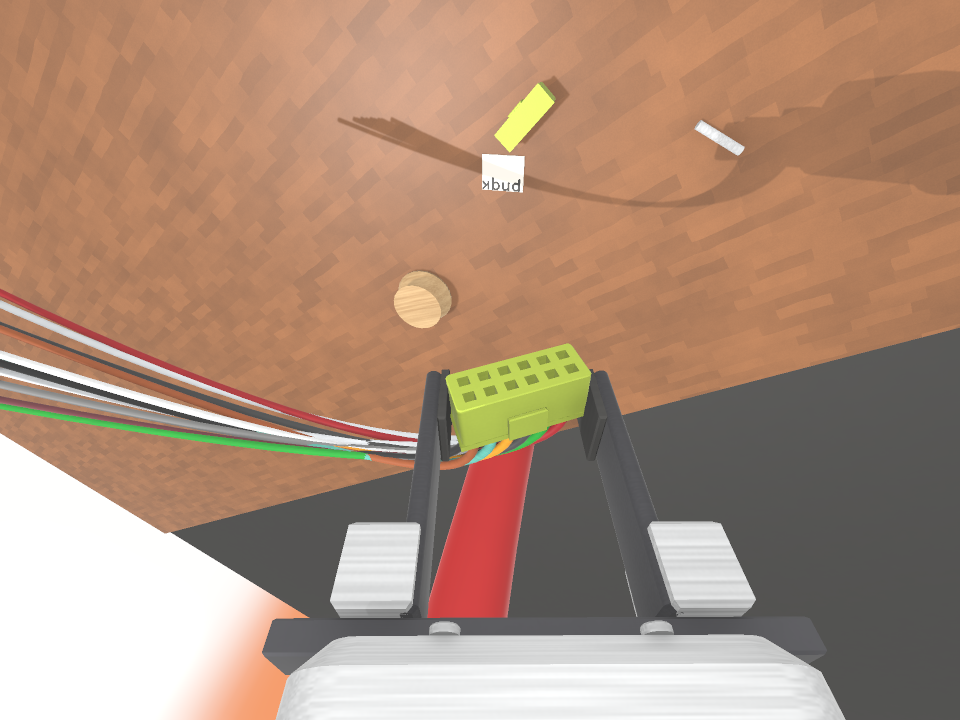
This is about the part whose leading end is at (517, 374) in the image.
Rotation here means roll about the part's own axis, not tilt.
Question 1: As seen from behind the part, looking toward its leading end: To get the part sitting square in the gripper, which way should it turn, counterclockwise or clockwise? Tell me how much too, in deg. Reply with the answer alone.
17° counterclockwise

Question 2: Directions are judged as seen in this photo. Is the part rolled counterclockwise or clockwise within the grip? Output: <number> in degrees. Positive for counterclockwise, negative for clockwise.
17
